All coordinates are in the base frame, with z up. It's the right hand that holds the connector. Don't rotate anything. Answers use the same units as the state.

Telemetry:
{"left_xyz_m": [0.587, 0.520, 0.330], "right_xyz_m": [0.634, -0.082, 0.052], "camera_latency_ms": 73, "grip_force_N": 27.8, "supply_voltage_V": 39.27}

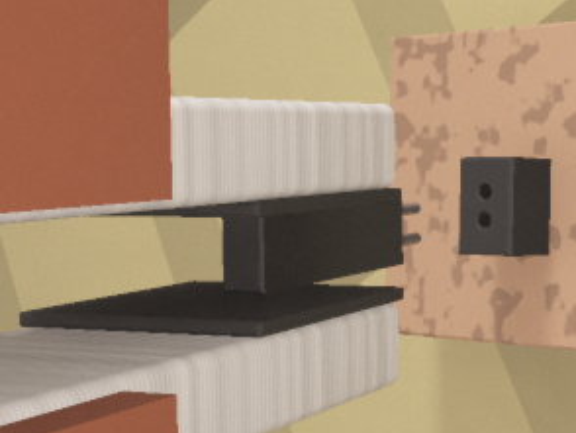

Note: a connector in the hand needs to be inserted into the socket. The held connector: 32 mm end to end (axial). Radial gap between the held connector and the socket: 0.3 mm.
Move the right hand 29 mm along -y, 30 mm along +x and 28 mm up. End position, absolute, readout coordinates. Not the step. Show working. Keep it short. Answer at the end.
Now at [0.634, -0.082, 0.052]
Move by [0.030, -0.029, 0.028]
x: 0.634 + 0.030 = 0.664
y: -0.082 - 0.029 = -0.111
z: 0.052 + 0.028 = 0.080
Final answer: [0.664, -0.111, 0.080]

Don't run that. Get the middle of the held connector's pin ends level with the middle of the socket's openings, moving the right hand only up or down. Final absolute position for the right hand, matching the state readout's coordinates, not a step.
[0.634, -0.082, 0.043]
